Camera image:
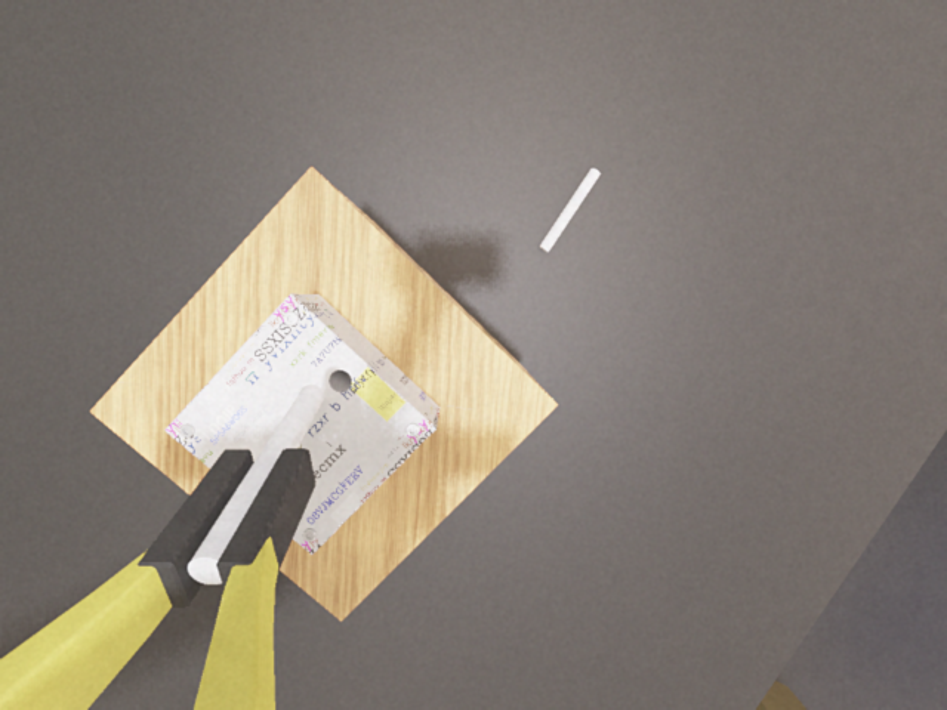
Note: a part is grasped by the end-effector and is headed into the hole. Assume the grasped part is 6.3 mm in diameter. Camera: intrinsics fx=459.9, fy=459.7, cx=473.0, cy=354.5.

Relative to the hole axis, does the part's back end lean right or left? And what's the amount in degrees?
left, 1°
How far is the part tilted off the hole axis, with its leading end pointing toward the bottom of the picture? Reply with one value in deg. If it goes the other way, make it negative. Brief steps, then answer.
Leading end at [312, 394]
50 mm back along its center line: [225, 541]
If it were straight, that would be at [216, 457]
The difference has a component of 91.4 px toward the bottom of the picture
At about 5.63 px/mm, that's 91.4 / 5.63 = 16.2 mm
Its back end leans asin(16.2 / 50) = 19° that way, so its leading end points toward the top of the picture
Final answer: -19
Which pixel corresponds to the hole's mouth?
[340, 381]
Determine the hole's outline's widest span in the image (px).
24 px
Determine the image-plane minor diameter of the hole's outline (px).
23 px
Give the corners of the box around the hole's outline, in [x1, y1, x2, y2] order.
[328, 369, 352, 392]
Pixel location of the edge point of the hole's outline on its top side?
[340, 369]
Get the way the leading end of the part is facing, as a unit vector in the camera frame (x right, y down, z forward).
[-0.01, -0.44, 0.90]
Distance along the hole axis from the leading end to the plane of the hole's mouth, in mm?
23.9 mm
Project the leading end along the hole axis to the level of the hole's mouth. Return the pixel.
[336, 378]
